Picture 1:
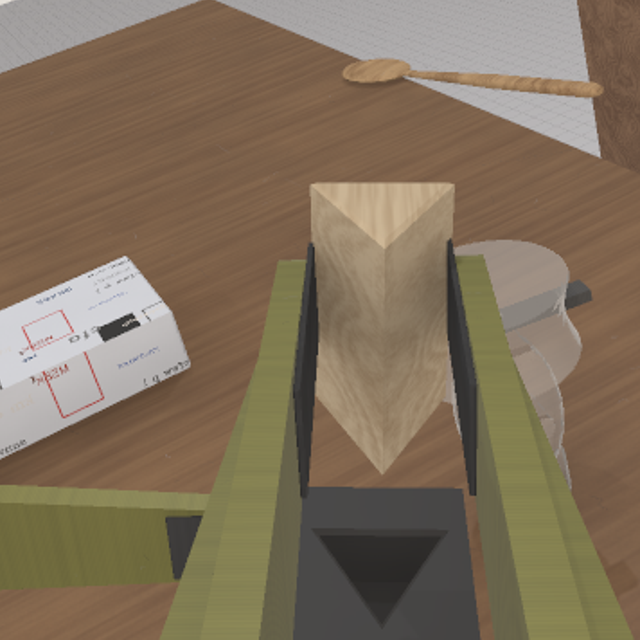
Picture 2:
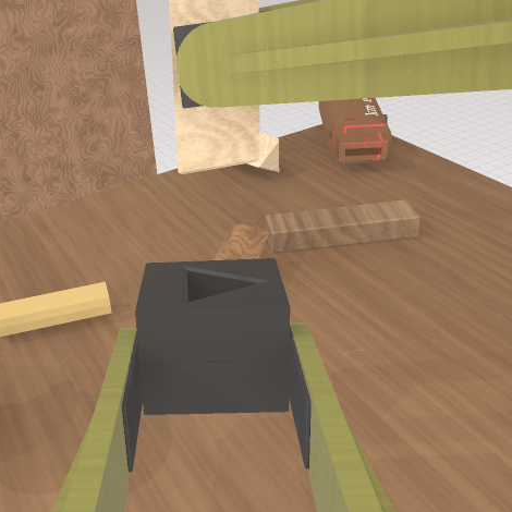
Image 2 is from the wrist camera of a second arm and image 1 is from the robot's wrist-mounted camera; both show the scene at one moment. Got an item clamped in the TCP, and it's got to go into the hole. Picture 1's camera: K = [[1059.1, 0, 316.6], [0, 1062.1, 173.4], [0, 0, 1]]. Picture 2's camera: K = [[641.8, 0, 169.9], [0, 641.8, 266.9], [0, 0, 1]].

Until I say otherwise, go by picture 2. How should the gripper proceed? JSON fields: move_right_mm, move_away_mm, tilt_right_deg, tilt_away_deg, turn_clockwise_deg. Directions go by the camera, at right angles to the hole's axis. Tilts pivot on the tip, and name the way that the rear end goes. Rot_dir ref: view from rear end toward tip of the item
{"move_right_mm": 0.0, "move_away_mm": 0.0, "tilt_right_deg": 0, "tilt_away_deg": 0, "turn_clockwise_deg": 0}
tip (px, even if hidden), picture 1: [381, 424]
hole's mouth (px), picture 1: [380, 560]
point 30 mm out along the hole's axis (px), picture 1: [381, 397]
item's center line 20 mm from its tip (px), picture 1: [382, 300]
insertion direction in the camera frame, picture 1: [0.02, 0.89, 0.45]
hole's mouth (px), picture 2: [211, 282]
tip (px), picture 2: [206, 164]
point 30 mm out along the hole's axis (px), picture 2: [205, 140]
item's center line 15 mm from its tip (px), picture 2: [203, 86]
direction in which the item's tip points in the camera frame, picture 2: [0.06, 0.93, 0.36]
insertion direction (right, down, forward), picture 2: [0.06, 0.93, 0.36]
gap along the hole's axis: 25 mm
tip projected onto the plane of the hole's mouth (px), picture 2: [210, 282]
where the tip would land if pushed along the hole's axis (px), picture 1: [380, 559]
